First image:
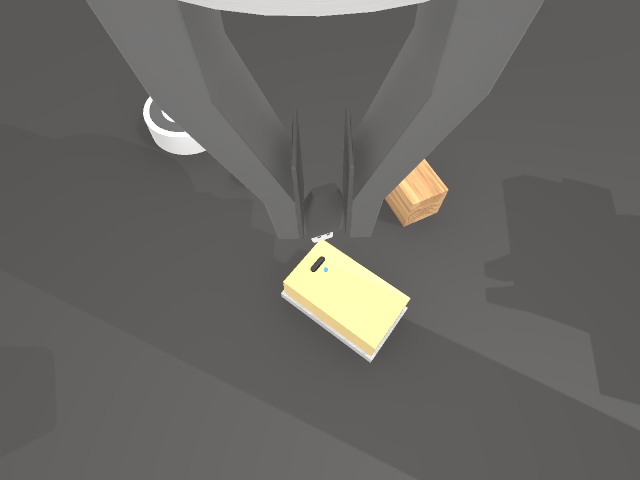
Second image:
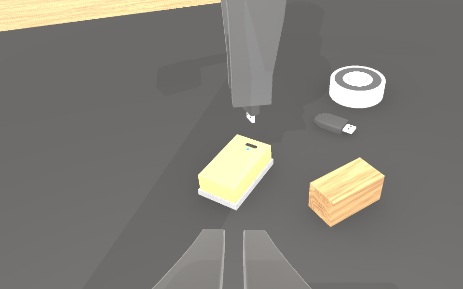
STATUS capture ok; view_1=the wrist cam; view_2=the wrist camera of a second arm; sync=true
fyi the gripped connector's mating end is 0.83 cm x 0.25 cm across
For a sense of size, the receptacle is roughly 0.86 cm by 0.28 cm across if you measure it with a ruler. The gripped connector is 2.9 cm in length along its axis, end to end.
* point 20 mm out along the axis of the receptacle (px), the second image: (250,120)
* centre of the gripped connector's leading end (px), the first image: (322,237)
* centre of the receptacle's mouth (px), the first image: (317,264)

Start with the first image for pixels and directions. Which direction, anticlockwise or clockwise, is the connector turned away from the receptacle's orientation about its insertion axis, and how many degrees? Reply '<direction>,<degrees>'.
clockwise,32

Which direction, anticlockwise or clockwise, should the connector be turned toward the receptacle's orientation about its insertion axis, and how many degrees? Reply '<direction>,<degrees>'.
anticlockwise,32

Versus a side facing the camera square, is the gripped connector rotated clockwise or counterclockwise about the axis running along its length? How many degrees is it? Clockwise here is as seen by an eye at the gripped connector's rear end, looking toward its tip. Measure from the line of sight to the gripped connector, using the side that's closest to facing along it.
counterclockwise, 23°
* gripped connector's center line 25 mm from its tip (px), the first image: (324,198)
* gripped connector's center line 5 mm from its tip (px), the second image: (250,112)

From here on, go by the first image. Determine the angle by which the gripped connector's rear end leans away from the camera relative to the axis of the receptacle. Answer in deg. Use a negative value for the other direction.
1

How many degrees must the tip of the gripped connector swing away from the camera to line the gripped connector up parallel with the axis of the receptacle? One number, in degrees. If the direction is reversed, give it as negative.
1
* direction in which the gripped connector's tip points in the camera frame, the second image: [0.05, 0.78, 0.62]
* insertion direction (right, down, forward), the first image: [-0.03, 0.49, 0.87]

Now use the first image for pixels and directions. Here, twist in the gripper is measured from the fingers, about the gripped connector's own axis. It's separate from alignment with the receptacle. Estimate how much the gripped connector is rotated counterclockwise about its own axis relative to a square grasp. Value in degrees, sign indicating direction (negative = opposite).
20
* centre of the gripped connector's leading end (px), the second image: (250,119)
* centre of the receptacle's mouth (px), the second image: (251,145)
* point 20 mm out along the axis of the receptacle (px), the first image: (318,241)
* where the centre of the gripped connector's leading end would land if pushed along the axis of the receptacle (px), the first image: (320,263)
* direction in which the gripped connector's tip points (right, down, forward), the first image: [-0.02, 0.50, 0.86]
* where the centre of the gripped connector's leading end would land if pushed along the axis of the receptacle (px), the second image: (252,146)
